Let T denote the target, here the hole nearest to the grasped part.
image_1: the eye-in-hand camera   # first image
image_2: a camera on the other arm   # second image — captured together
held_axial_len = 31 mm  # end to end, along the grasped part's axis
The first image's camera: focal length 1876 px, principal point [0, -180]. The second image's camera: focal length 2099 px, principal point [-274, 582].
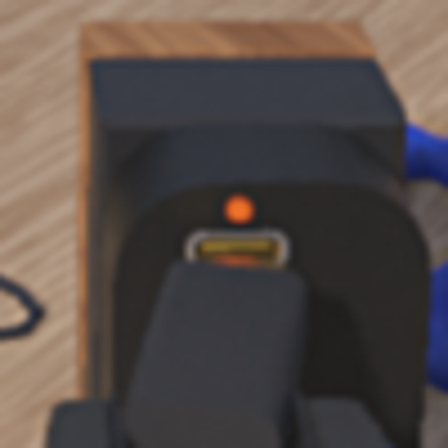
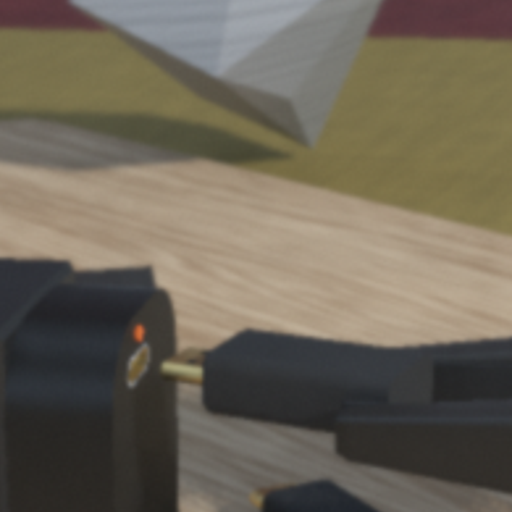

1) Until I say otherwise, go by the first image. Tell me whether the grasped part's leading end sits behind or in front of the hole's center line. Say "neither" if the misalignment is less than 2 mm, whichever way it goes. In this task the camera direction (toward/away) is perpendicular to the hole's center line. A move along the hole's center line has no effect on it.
neither

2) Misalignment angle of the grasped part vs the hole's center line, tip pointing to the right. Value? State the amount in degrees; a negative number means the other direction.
14

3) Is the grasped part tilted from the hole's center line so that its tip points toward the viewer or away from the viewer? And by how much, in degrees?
5° away

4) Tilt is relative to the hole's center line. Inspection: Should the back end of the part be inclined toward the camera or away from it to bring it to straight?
The back end should be inclined 5° away from the camera.
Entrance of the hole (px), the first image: [237, 250]
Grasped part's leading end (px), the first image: [246, 268]
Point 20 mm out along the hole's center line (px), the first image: [270, 359]
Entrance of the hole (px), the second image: [138, 365]
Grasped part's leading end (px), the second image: [175, 362]
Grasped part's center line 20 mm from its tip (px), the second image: [321, 384]
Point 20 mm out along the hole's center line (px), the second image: [295, 374]
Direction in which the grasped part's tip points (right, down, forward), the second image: [-0.75, -0.20, 0.63]
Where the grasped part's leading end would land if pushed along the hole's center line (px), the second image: [138, 360]
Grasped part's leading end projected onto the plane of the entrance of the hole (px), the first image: [238, 244]
